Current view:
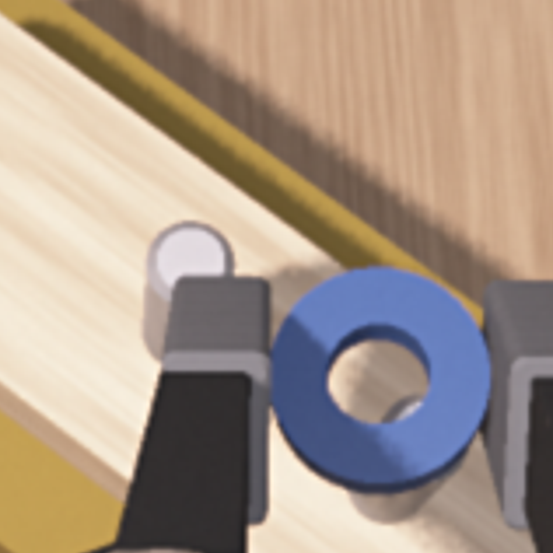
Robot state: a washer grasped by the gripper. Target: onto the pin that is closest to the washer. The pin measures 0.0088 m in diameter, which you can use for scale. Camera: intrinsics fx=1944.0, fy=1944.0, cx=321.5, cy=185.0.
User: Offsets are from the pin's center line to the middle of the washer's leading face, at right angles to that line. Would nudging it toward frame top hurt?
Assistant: Yes
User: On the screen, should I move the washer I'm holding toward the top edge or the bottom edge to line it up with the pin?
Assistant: bottom
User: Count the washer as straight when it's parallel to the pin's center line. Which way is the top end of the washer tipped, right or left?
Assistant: It's tipped left.
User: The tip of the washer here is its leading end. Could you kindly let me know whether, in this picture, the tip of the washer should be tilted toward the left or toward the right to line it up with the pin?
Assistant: The tip should be tilted toward the left.
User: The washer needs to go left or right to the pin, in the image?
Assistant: Right
